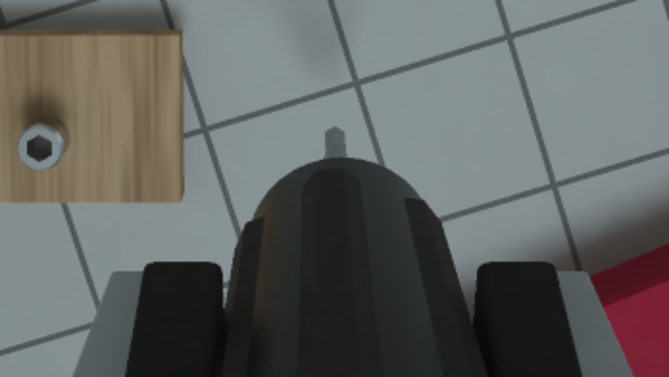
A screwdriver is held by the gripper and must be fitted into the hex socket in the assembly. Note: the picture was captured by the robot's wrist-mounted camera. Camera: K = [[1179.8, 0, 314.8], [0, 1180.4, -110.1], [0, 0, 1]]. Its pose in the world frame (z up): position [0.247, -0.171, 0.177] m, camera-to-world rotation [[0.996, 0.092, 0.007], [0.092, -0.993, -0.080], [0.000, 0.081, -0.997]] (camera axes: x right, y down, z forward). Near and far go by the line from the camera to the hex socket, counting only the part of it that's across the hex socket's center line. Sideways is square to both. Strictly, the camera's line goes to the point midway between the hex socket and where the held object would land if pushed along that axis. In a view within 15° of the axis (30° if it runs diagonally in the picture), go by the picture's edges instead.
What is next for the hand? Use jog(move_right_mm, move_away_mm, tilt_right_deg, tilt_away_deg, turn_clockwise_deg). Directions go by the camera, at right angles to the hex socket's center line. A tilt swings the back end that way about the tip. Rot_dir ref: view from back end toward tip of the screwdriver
jog(-39.4, 16.9, 0, 0, 0)

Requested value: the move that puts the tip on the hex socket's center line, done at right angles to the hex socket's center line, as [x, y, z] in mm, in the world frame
[-42.4, -6.0, 0.0]

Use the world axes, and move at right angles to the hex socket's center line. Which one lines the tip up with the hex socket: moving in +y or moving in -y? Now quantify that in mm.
-y, 6.0 mm

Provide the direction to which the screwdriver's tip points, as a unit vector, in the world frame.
[0.00, 0.00, -1.00]

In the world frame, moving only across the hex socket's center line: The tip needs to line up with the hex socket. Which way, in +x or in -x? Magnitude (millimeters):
-x, 42.4 mm
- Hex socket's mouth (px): (39, 148)
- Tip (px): (334, 136)
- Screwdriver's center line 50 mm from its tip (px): (343, 278)
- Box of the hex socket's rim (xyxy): [27, 135, 51, 161]
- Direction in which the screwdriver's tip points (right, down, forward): [0.00, -0.08, 1.00]
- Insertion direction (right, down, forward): [0.00, -0.08, 1.00]
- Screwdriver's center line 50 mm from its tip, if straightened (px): (342, 278)
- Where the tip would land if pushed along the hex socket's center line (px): (334, 134)
